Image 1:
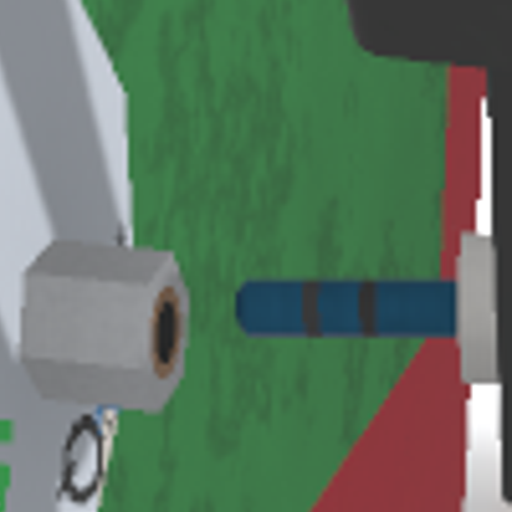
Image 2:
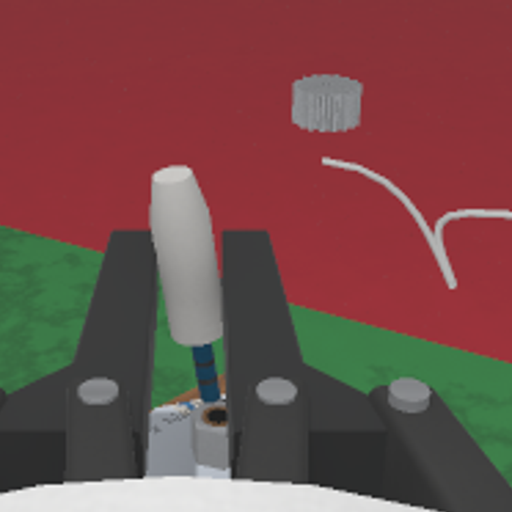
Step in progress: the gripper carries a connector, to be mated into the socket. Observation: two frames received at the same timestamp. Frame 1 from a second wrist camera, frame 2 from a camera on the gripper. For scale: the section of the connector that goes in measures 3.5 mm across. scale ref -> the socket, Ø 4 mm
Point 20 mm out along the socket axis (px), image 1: (478, 367)

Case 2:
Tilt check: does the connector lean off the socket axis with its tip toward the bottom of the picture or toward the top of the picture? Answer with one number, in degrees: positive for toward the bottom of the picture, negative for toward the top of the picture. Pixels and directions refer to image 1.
6.0

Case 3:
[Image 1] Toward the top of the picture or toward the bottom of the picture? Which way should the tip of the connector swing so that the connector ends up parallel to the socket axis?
Up
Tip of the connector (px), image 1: (239, 308)
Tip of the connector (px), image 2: (210, 399)

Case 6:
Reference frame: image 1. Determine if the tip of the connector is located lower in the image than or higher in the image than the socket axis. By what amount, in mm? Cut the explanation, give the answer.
Higher, 2.0 mm

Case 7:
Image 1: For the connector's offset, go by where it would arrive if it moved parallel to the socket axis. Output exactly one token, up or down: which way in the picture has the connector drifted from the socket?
up
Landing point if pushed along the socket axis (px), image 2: (210, 421)
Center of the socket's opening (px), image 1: (165, 332)
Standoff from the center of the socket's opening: 4.7 mm
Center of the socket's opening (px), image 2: (218, 416)
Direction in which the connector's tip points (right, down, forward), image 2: [0.15, 0.87, 0.47]
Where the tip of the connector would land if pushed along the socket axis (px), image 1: (167, 300)
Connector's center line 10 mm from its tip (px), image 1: (399, 308)
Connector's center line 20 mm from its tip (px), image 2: (193, 298)

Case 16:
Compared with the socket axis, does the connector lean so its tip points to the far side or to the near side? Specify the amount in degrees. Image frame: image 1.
Near side, 5.2°

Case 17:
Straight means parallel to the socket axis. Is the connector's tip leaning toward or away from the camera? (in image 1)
It's leaning toward the camera.

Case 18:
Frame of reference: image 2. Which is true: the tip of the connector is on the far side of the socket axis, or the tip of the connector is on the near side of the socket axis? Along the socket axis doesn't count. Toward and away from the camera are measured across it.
Near side

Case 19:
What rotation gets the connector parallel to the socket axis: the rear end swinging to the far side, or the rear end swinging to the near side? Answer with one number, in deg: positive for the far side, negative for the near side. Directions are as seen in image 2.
0.4
